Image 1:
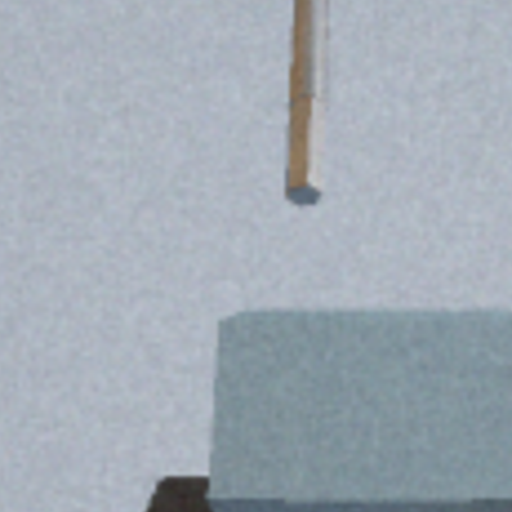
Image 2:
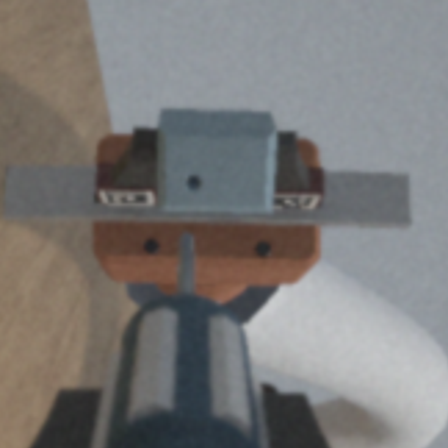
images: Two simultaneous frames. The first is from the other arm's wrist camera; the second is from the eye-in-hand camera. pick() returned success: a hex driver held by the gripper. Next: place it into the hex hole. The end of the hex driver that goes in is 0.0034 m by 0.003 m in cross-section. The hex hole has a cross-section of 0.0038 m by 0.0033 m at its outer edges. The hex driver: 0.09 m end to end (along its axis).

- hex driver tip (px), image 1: (303, 196)
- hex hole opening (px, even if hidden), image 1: (319, 340)
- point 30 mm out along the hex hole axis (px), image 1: (327, 76)
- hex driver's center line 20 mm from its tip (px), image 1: (310, 27)
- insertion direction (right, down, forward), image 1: [0.00, 0.88, -0.48]
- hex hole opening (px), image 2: (193, 183)
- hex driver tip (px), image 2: (186, 239)
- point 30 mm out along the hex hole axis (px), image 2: (193, 234)
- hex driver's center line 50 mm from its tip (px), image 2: (184, 346)
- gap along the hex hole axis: 8.6 mm
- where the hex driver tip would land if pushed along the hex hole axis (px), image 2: (187, 224)
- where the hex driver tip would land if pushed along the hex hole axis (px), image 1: (300, 283)
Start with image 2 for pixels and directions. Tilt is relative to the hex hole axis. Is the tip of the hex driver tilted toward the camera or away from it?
away
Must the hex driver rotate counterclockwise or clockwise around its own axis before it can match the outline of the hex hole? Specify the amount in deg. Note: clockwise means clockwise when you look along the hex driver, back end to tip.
Unclear from this view: probably between 13.0 degrees clockwise and 32.0 degrees counterclockwise. A closer look or another angle would help.
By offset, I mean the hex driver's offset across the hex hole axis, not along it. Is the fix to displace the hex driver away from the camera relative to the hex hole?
No
